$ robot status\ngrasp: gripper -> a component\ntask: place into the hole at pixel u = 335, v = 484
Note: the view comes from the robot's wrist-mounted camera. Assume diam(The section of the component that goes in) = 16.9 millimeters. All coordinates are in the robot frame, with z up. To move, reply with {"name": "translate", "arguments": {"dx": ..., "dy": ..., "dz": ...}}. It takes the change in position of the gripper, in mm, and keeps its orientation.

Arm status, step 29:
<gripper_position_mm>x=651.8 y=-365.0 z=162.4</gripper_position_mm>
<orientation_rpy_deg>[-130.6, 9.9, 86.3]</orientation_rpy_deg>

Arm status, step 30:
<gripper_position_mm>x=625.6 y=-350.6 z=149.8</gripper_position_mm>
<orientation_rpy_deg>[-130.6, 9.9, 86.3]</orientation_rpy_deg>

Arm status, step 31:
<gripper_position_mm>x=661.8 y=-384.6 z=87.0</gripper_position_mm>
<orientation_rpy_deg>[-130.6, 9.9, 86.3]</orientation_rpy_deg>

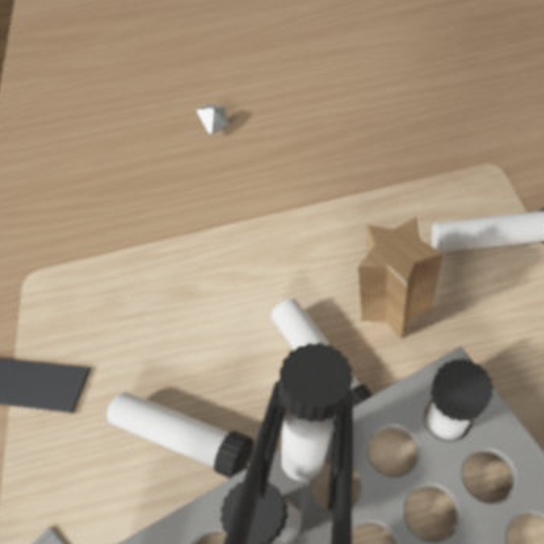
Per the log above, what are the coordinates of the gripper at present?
x=661.8 y=-384.6 z=87.0
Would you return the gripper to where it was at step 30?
{"name": "translate", "arguments": {"dx": -36.2, "dy": 34.0, "dz": 62.8}}
